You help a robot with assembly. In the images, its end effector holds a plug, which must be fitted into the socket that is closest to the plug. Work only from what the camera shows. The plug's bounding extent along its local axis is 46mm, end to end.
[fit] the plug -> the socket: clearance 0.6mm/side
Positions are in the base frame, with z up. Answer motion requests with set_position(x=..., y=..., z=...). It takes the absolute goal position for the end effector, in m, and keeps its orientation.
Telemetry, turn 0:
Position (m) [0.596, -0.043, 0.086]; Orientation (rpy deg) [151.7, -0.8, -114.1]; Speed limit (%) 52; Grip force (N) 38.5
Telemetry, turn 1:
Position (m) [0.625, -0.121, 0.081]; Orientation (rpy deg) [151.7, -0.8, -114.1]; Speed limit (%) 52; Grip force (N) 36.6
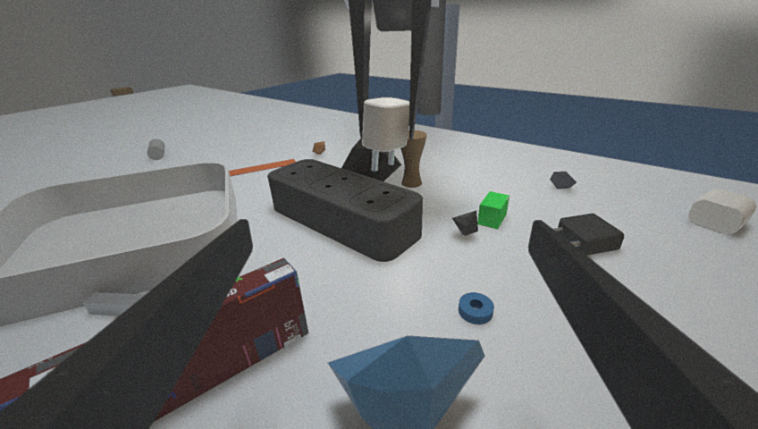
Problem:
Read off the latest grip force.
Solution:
36.6 N
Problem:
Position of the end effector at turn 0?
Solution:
[0.596, -0.043, 0.086]
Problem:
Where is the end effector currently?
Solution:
[0.625, -0.121, 0.081]
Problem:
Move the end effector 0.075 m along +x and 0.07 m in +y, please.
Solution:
set_position(x=0.700, y=-0.051, z=0.081)
